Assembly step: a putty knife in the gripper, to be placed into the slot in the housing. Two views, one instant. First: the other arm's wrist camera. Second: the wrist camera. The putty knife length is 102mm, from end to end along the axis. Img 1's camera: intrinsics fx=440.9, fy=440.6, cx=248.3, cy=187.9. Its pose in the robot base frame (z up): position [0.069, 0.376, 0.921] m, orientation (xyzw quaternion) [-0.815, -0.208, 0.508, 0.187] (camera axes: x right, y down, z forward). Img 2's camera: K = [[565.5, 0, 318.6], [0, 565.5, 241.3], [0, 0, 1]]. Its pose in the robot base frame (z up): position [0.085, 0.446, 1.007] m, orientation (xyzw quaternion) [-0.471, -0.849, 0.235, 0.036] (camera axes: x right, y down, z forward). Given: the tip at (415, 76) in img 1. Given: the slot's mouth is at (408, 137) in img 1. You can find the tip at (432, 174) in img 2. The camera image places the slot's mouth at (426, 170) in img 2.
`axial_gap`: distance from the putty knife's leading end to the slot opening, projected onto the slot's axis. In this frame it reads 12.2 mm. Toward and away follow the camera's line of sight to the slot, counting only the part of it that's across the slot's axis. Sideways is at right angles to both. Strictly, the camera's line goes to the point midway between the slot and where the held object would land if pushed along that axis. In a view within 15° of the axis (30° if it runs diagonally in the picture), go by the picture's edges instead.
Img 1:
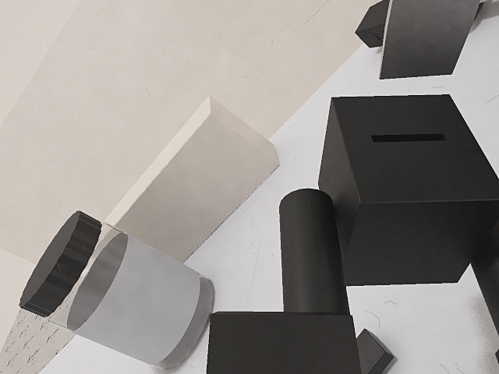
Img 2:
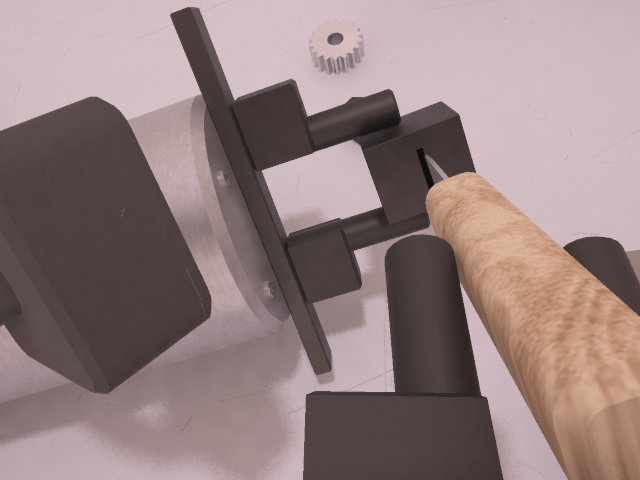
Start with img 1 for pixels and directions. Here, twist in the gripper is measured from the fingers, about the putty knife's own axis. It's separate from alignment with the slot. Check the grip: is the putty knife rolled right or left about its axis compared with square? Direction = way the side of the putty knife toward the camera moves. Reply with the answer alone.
right
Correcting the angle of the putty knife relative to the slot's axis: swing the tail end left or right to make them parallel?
right
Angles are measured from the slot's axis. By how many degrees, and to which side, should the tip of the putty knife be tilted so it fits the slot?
2° to the left
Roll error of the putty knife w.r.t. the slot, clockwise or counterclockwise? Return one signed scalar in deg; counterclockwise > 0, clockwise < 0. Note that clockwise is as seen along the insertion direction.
1
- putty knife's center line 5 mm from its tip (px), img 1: (423, 45)
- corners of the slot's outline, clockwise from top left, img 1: (370, 135), (443, 133), (446, 140), (373, 142)
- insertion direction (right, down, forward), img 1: [0.01, 0.68, 0.73]
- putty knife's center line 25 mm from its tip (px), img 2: (453, 201)
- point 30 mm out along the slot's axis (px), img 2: (449, 204)
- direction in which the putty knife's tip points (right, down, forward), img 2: [0.01, -0.34, 0.94]
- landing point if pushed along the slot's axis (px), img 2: (424, 162)
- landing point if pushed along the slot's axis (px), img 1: (396, 137)
